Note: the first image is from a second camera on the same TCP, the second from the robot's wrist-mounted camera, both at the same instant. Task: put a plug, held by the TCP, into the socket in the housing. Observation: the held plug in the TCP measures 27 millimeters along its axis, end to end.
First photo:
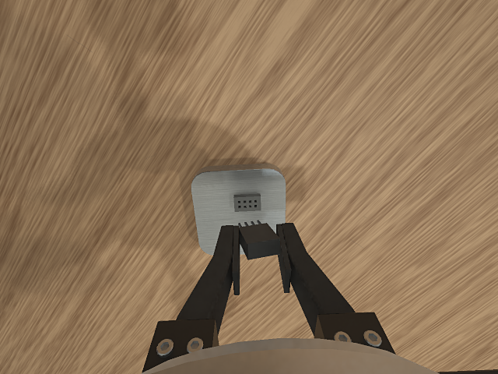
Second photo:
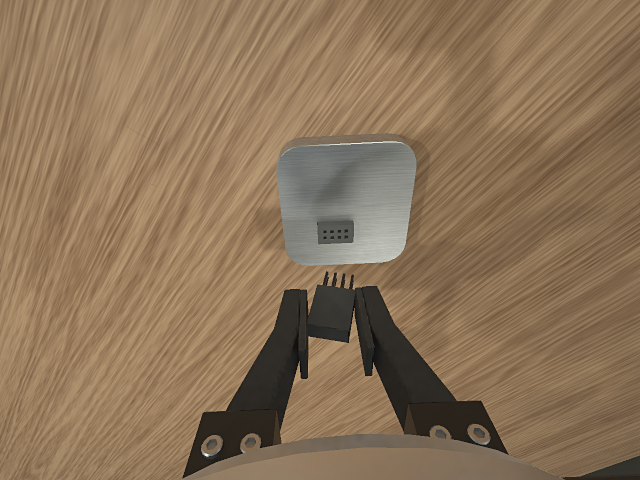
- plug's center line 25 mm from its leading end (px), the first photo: [262, 247]
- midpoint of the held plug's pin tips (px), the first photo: [248, 225]
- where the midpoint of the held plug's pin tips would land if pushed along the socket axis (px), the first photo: [247, 202]
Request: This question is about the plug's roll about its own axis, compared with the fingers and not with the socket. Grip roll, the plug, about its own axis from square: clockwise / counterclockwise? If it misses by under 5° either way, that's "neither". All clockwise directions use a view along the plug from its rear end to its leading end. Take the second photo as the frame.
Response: neither
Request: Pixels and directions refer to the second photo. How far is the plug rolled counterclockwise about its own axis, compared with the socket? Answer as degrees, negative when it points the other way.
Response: -1
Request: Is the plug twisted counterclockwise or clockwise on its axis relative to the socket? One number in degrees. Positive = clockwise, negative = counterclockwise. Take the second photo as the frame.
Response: 1
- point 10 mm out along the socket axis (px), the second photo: [337, 246]
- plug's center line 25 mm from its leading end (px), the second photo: [328, 328]
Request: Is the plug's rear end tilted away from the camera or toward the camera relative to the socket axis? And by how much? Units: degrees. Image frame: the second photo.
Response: away, 6°
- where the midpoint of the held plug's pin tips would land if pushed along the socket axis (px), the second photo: [335, 237]
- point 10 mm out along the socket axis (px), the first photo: [247, 211]
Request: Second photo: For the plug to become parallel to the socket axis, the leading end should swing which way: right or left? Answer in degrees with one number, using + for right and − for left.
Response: -14
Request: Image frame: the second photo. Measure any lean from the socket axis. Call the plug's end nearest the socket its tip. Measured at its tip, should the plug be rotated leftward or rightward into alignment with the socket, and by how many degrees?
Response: Leftward, 14°
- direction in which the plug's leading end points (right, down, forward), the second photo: [0.20, -0.66, 0.72]
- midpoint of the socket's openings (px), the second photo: [335, 234]
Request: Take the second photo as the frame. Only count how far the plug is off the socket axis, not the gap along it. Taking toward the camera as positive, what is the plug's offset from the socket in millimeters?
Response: -1.4 mm
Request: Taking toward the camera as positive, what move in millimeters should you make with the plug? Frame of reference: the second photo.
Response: 1.4 mm
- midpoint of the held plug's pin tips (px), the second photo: [339, 276]
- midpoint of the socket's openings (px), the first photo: [247, 204]
